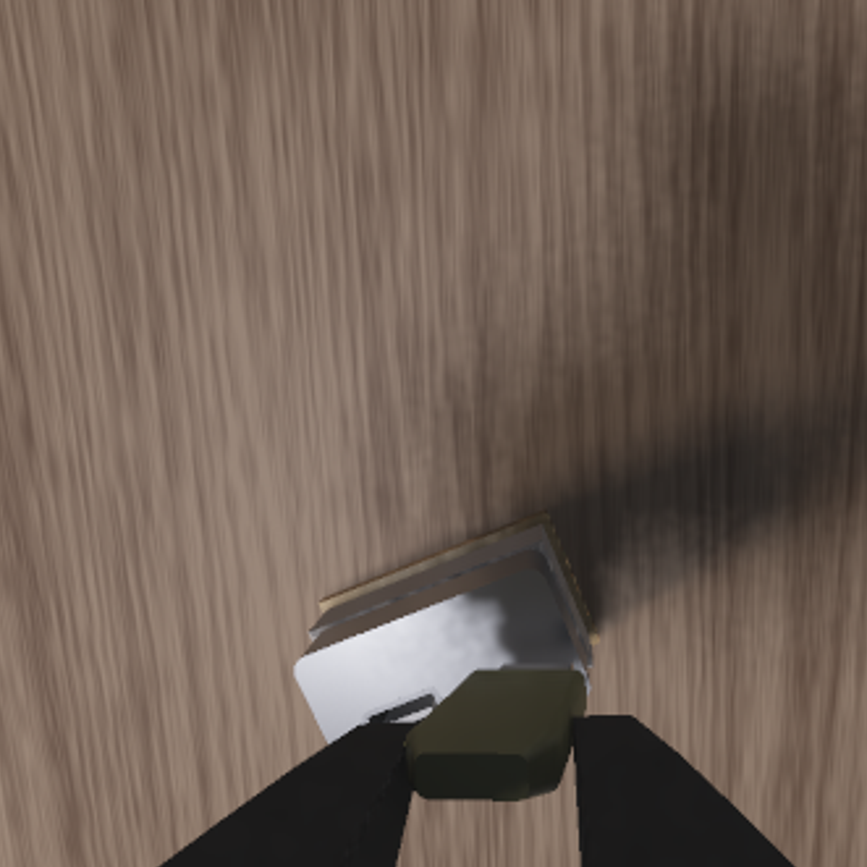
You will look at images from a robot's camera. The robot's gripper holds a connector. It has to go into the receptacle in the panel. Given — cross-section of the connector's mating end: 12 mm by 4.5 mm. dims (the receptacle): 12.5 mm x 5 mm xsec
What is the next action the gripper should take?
Swing the connector's rear end 9° to the right and 7° further from the camera, pivoting on its tip. Roll it 20° anticlockwise, as seen from its rear end. Move the connector 21 mm to the left and 15 mm further from the camera. Then guide it straight in.
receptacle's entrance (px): (405, 717)
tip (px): (538, 676)
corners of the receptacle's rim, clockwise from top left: (367, 717), (432, 692), (443, 716), (379, 741)
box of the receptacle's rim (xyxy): [367, 692, 443, 741]
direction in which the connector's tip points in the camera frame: [0.12, -0.06, 0.99]
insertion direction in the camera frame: [-0.01, -0.22, 0.98]
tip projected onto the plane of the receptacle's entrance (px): (538, 660)
